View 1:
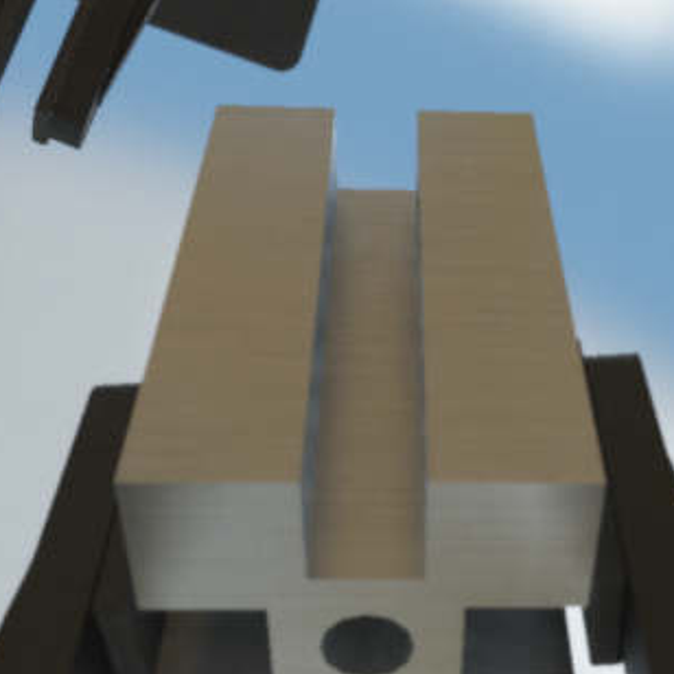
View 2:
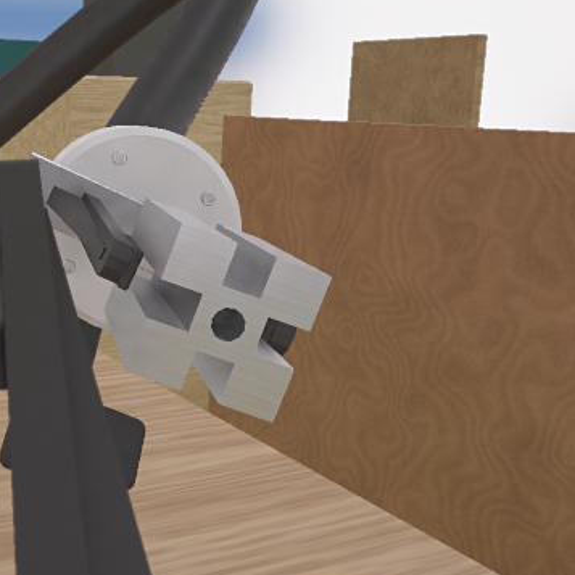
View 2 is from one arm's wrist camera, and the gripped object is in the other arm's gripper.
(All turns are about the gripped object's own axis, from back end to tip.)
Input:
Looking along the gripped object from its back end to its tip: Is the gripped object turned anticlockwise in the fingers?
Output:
no
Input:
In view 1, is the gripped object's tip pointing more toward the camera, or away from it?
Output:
away
